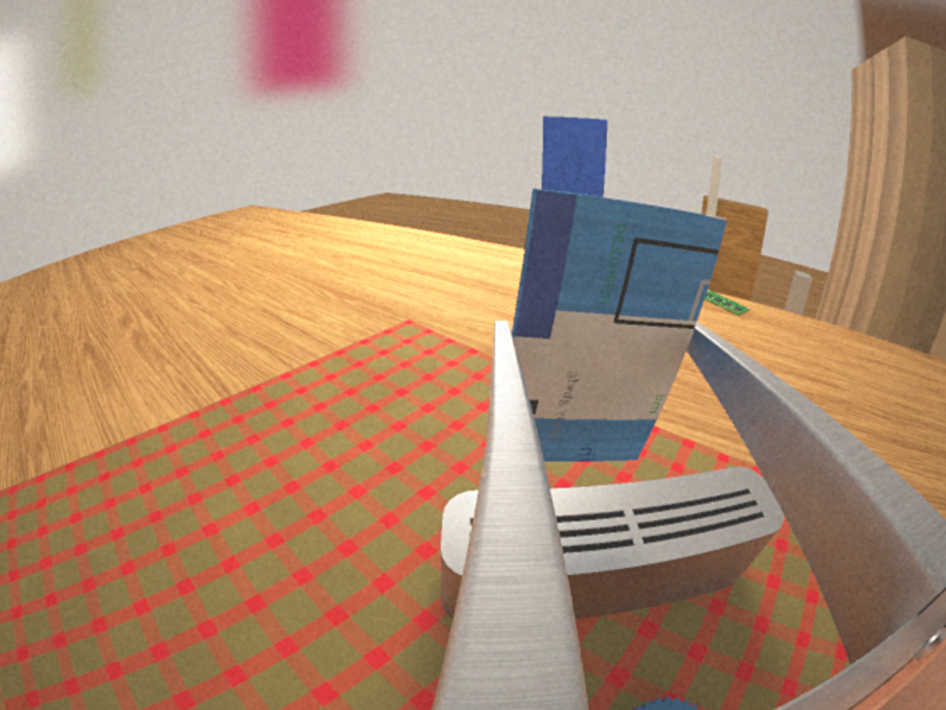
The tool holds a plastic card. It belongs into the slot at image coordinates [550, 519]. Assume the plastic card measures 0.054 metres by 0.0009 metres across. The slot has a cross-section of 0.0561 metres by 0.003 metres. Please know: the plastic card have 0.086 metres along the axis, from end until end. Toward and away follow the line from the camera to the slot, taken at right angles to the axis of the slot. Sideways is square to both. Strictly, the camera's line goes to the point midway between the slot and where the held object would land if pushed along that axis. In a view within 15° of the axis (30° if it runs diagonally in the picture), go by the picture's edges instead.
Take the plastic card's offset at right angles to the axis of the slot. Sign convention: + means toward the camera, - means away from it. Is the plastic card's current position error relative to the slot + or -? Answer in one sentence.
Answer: The error is -.

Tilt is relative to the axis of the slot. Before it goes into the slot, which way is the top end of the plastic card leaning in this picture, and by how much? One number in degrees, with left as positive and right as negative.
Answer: -5°

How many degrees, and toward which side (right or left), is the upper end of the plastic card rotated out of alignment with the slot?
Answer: 5° to the right

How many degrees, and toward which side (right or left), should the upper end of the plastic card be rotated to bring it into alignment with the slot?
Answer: 5° to the left
